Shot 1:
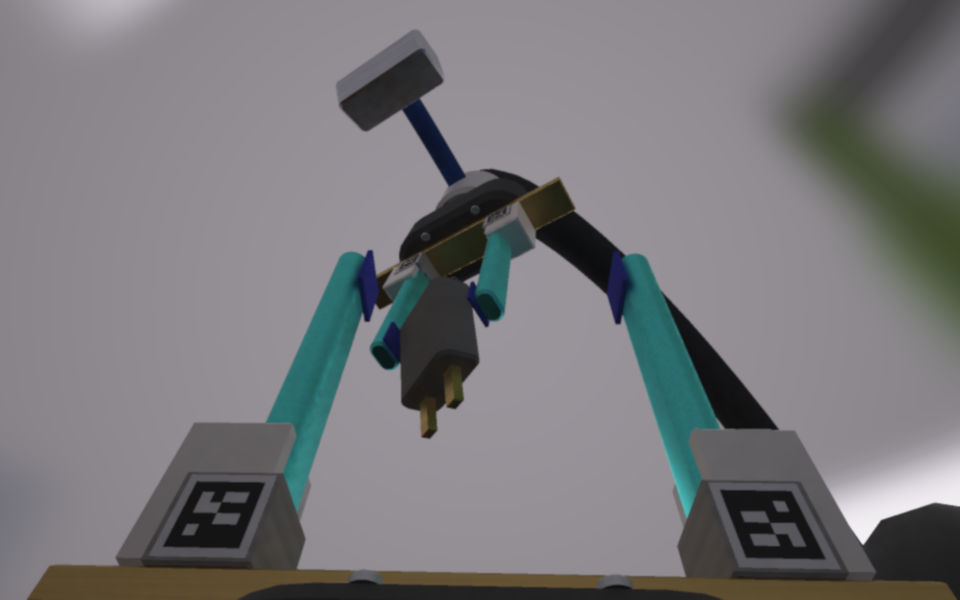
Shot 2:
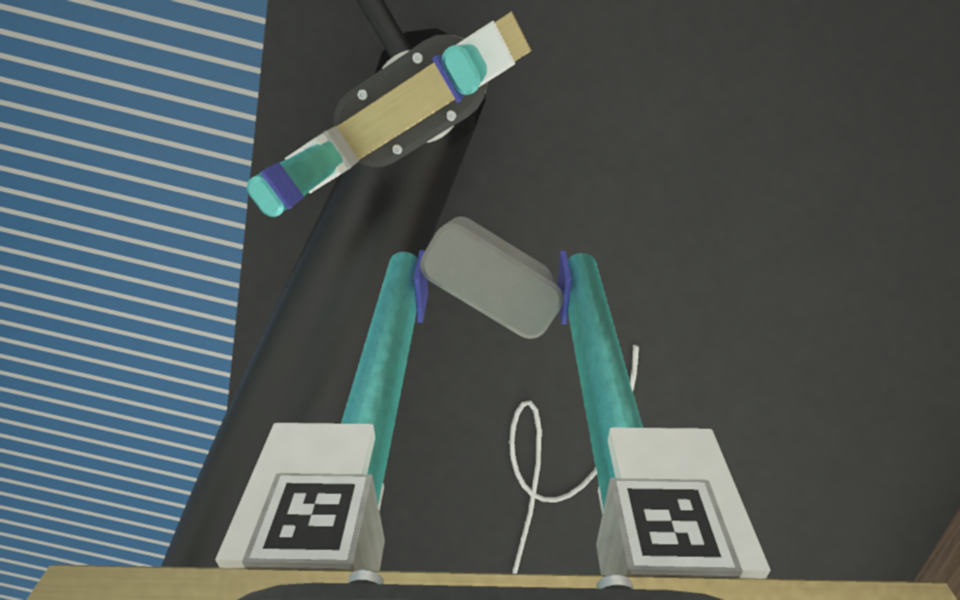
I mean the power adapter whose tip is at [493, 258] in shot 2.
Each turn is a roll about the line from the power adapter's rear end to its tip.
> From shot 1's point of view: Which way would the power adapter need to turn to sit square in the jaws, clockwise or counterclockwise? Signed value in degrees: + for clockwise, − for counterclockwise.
31
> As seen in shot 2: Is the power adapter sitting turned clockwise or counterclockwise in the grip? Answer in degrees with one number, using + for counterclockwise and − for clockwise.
-31
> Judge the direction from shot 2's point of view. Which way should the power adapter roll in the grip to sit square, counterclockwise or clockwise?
counterclockwise
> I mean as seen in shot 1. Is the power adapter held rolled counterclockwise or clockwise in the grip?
counterclockwise
